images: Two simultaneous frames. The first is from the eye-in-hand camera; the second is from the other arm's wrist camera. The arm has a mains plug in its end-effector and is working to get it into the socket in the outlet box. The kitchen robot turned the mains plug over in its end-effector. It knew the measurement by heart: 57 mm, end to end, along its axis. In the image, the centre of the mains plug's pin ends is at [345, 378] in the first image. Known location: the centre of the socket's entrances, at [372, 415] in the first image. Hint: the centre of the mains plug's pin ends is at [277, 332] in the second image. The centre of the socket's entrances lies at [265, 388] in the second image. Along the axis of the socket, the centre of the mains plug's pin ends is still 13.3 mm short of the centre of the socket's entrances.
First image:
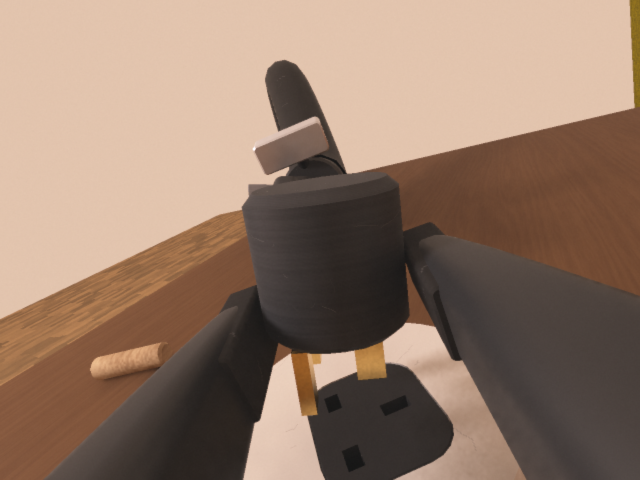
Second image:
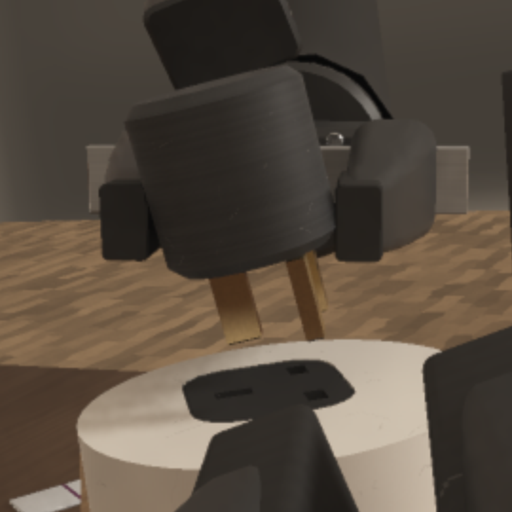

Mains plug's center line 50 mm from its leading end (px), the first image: [322, 208]
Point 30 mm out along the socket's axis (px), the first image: [345, 327]
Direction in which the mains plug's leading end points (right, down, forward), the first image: [0.14, 0.96, 0.25]
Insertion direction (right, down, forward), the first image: [0.28, 0.92, 0.27]
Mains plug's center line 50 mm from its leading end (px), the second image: [218, 115]
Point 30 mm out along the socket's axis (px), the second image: [251, 260]
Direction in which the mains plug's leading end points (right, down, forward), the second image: [0.24, 0.93, 0.26]
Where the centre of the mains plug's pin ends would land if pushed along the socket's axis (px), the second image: [284, 388]
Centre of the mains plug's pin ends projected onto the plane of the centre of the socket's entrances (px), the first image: [357, 414]

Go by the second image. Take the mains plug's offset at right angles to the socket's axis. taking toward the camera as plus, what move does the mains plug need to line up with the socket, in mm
-1.8 mm

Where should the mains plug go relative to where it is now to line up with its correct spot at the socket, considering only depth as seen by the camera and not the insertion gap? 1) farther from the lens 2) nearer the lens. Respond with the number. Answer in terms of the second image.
1

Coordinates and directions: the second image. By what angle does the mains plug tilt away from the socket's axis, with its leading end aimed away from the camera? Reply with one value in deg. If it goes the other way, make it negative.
1

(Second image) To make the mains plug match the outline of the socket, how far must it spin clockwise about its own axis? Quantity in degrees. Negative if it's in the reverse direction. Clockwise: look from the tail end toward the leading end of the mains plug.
-15

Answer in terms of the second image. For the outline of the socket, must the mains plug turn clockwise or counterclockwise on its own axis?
Counterclockwise

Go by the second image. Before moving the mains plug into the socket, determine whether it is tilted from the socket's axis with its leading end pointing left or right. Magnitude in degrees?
Right, 9°

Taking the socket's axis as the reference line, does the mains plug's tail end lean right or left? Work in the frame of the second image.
Left
